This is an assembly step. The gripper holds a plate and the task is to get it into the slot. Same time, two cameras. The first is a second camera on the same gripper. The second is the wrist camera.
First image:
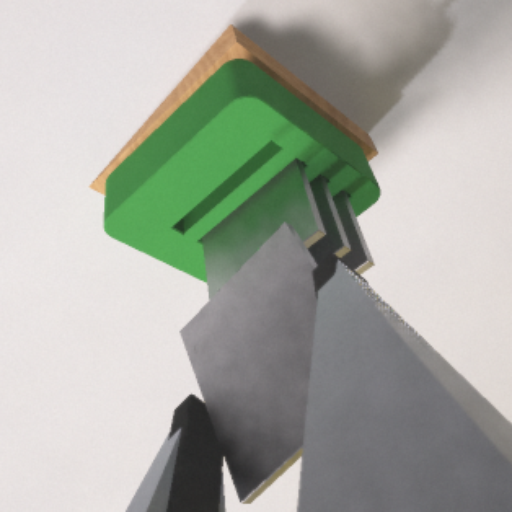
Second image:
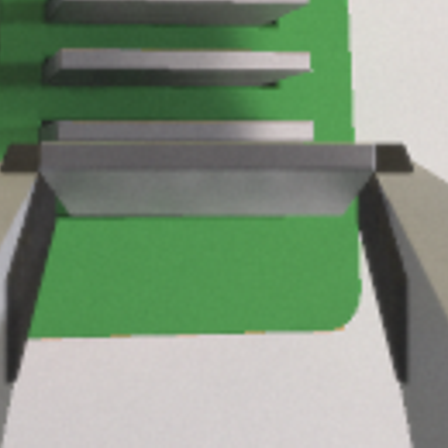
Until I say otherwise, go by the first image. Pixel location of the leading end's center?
(234,279)

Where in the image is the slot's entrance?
(225,189)

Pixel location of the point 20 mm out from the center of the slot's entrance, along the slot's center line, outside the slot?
(236,253)

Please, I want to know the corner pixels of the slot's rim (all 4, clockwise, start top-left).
(172,227), (271,141), (283,149), (184,234)

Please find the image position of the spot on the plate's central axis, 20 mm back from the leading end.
(272,357)

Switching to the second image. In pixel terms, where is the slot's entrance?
(161,201)

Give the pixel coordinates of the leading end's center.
(206,204)

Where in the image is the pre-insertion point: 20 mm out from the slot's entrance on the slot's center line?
(184,204)

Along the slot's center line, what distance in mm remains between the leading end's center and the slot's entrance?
26 mm

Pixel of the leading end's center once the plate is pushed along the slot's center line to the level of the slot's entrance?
(173,200)

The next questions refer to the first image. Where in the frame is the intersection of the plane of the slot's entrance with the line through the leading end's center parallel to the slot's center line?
(221,194)

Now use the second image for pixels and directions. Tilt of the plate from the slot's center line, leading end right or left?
right

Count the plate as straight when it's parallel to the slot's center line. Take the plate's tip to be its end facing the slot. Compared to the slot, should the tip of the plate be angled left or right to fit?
Left.

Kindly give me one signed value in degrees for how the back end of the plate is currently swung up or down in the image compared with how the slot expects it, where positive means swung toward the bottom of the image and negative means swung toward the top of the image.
-8°

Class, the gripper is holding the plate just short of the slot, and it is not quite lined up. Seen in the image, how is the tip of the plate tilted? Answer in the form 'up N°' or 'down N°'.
down 8°

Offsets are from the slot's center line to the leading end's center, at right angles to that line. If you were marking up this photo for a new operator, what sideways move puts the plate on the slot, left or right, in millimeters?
Left, 2 mm

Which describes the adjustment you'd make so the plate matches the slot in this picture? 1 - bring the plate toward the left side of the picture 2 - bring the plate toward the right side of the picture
1

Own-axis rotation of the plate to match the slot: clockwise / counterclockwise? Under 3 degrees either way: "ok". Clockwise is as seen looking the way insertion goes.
ok

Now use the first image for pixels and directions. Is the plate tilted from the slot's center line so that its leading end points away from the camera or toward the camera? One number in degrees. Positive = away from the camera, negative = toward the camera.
+1
